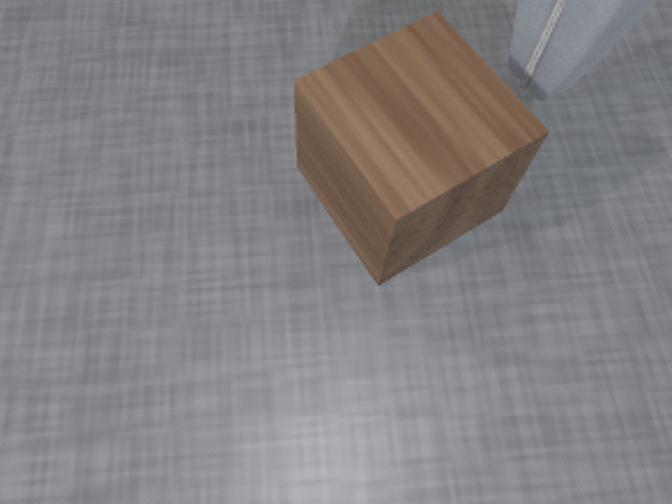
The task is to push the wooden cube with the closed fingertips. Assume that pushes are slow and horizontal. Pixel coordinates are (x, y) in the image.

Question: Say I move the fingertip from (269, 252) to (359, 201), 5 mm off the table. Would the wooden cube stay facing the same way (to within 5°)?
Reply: Yes
